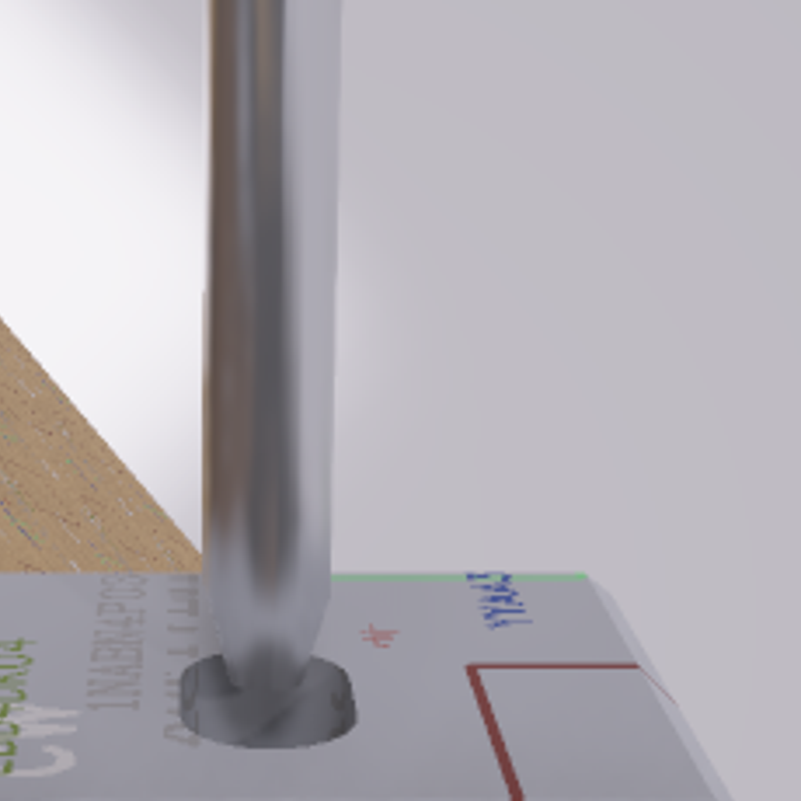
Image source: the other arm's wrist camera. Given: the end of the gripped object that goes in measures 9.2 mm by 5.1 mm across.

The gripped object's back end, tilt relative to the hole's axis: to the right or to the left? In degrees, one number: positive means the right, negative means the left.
0.0
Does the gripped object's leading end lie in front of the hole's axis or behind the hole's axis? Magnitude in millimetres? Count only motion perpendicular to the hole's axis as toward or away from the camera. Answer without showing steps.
2 mm behind
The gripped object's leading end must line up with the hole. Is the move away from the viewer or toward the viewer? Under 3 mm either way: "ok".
ok
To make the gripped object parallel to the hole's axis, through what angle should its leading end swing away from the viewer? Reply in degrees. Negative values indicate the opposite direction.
5.3
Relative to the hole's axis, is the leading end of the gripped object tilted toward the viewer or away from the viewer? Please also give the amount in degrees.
5.3° toward
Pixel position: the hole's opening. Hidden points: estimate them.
[266, 696]
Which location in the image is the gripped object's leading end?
[263, 673]
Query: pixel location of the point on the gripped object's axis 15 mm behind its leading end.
[267, 323]
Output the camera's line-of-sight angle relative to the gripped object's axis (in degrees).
74.5
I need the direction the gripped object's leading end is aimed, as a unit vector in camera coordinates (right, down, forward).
[0.00, 0.97, 0.24]
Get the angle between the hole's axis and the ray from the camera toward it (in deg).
68.7
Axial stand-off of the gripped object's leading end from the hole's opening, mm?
0 mm
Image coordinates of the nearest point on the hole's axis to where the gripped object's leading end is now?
[266, 687]
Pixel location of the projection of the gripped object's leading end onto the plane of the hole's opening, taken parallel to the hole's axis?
[263, 682]
